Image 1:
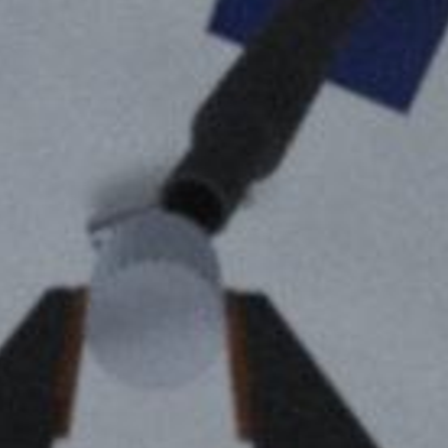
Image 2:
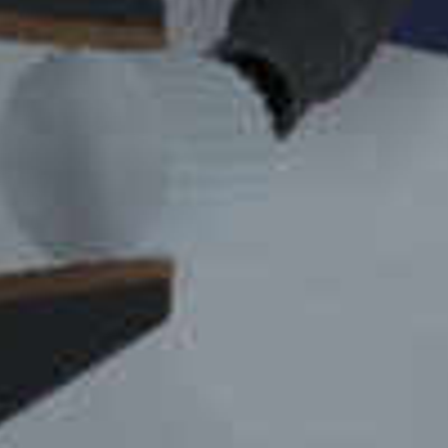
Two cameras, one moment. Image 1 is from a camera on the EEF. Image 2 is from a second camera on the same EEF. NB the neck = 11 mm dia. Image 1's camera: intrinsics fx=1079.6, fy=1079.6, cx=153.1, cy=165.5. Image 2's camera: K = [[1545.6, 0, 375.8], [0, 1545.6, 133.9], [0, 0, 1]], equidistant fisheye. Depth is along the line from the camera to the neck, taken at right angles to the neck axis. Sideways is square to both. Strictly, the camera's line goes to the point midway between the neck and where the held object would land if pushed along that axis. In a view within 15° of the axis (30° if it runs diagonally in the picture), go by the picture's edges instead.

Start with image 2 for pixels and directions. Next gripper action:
Swing the held cap's tail end 13° right and 17° down in the image, pivoting on its leading end. Move the held cap 0.6 mm down in the image. Then slide it straight on.
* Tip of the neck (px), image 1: [193, 207]
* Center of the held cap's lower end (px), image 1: [156, 271]
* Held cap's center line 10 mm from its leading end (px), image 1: [155, 303]
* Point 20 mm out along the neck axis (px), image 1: [144, 282]
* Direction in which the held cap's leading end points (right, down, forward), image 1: [0.01, -0.29, 0.96]
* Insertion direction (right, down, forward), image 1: [0.34, -0.44, 0.83]
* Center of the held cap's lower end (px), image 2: [190, 152]
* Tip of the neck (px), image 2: [244, 97]
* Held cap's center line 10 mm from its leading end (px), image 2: [126, 154]
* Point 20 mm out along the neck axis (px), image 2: [182, 171]
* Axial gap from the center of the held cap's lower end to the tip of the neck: 17.2 mm
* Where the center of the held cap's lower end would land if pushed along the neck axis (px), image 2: [243, 91]
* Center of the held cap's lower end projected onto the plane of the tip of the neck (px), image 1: [197, 207]
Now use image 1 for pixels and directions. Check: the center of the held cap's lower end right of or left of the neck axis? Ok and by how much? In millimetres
0.5 mm right
